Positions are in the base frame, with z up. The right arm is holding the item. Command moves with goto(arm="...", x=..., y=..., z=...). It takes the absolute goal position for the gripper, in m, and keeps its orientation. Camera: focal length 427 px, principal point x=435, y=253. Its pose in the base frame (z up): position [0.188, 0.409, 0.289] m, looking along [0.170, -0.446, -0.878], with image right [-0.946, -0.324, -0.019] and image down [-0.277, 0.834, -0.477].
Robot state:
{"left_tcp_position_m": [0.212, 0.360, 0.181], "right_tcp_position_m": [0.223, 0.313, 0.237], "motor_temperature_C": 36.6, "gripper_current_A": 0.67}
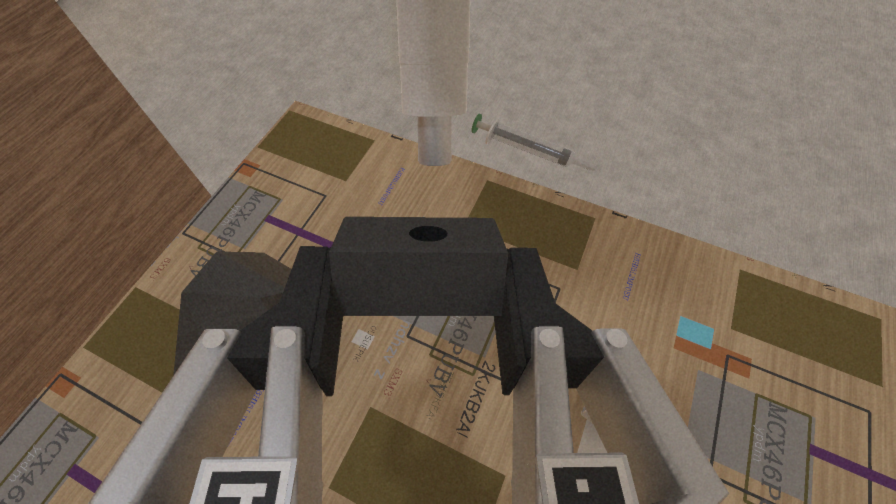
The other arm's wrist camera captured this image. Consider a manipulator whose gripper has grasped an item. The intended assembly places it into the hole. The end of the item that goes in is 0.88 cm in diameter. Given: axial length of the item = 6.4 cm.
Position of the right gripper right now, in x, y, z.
[0.223, 0.313, 0.237]

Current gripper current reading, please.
0.67 A
